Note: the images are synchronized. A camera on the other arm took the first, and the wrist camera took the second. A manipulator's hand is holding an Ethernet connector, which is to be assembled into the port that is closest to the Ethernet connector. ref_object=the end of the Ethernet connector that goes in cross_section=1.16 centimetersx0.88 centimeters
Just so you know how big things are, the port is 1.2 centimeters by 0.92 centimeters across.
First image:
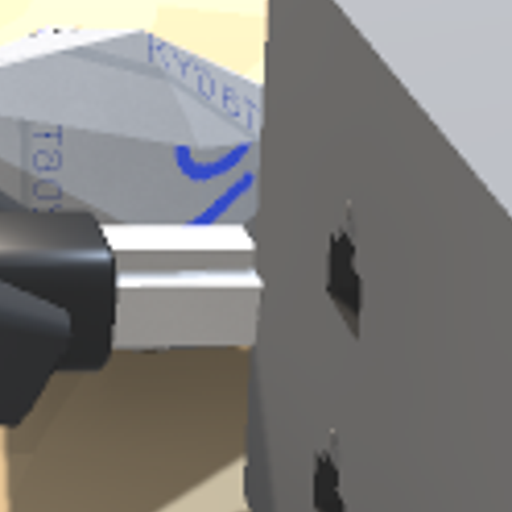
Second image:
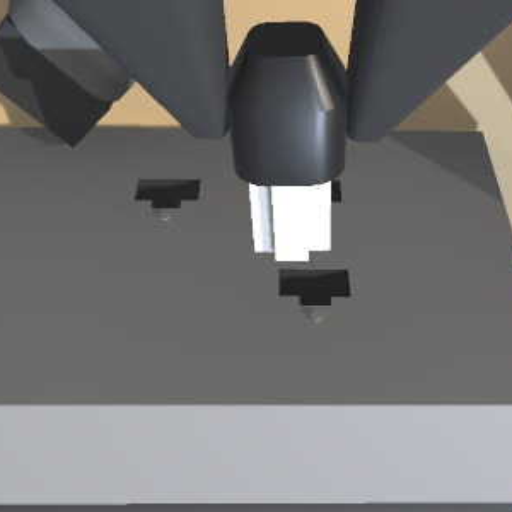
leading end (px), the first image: (244, 287)
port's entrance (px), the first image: (343, 286)
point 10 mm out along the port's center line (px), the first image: (250, 292)
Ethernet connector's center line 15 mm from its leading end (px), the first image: (98, 289)
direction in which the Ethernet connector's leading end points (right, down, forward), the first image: [0.96, -0.02, 0.29]
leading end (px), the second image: (292, 237)
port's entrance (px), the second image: (314, 282)
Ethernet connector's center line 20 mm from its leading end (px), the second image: (288, 127)
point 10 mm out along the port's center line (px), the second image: (316, 235)
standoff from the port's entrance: 11.7 mm
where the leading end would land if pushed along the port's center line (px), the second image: (291, 293)
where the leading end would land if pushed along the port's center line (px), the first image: (356, 279)
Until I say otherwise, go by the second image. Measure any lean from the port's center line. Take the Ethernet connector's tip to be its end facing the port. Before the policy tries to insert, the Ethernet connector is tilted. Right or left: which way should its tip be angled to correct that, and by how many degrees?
Left, 3 degrees
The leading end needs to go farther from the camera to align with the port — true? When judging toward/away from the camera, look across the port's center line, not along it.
yes
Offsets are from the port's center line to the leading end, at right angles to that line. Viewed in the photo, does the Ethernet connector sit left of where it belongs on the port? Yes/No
Yes
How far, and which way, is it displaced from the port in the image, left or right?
3.8 mm left
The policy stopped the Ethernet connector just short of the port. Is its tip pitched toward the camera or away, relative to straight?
Its tip is pitched away from the camera.
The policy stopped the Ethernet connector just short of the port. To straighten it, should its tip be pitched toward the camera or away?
Its tip should be pitched toward the camera.
